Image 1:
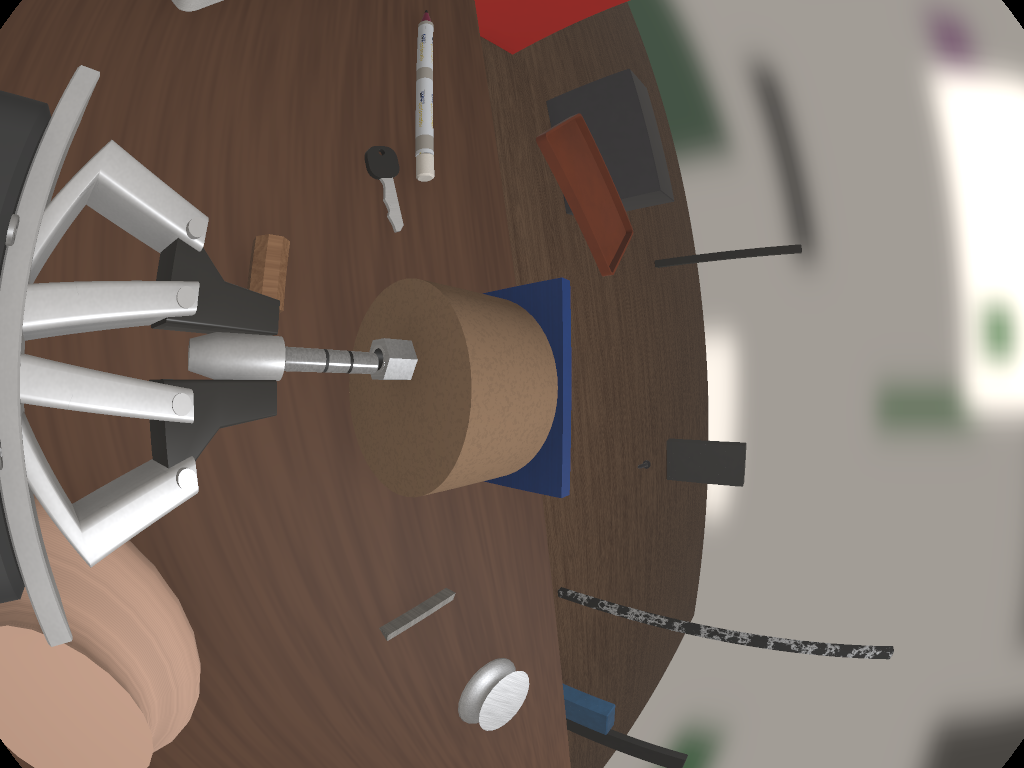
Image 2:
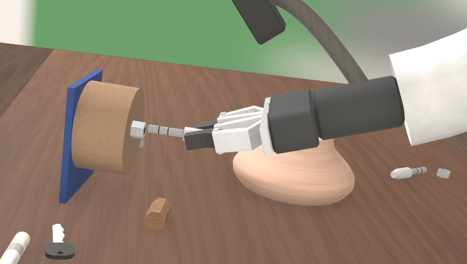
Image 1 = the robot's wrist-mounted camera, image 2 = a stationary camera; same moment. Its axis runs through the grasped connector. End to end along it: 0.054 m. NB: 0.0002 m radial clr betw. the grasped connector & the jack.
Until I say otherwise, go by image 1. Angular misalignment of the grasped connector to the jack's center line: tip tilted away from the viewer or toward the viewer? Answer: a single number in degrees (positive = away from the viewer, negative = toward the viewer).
+0.8
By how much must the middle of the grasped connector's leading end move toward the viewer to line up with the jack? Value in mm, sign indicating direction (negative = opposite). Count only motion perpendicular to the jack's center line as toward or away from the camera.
-2.4
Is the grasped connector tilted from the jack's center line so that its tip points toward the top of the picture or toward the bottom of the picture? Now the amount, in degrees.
0.7° down
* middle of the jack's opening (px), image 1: [377, 359]
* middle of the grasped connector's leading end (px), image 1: [375, 363]
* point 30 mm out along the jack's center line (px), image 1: [284, 355]
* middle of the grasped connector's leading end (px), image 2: [147, 128]
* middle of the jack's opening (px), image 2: [144, 130]
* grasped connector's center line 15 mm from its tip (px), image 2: [166, 130]
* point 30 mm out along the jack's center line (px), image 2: [181, 136]
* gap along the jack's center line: 2.1 mm
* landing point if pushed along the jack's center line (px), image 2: [145, 127]
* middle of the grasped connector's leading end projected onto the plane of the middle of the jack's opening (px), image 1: [381, 363]
